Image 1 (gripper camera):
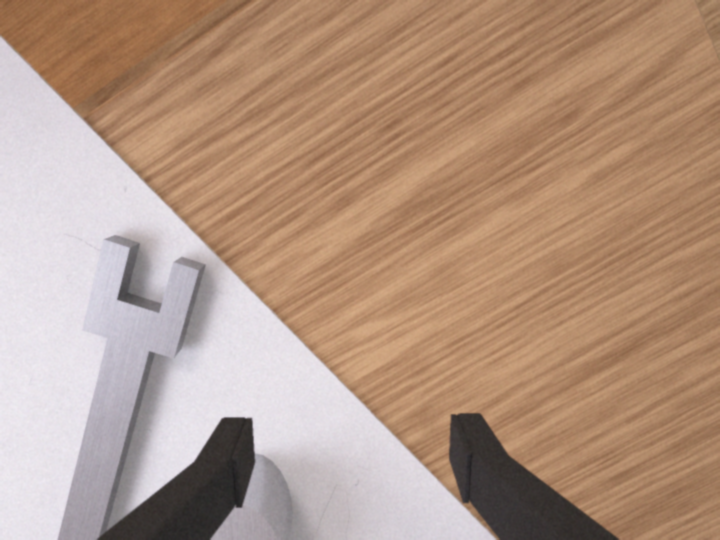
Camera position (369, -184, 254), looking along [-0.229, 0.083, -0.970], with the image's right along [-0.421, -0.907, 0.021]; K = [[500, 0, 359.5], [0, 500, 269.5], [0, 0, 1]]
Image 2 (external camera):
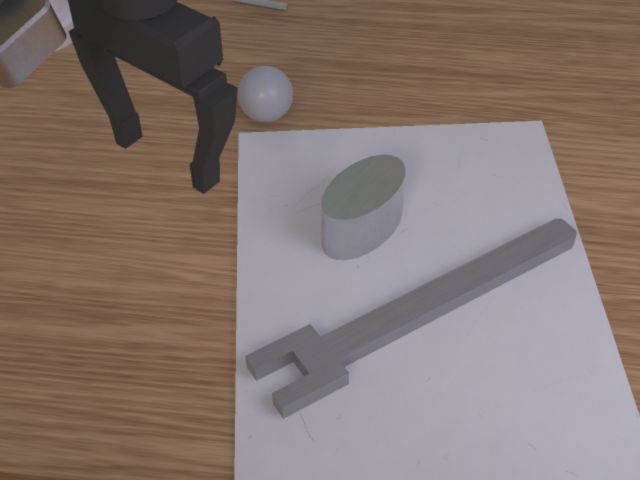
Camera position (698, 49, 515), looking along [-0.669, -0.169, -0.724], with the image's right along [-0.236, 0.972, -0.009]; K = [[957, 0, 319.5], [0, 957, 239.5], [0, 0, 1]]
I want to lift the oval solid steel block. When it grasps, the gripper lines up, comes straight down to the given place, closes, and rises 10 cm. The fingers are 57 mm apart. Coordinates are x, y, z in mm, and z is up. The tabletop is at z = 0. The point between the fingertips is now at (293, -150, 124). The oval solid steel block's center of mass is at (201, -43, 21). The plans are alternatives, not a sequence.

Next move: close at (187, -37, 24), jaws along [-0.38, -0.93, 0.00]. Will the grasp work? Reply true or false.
true

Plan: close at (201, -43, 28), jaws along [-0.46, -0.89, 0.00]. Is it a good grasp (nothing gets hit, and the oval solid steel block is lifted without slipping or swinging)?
Yes

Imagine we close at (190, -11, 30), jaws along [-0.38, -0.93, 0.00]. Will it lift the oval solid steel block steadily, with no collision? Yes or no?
No
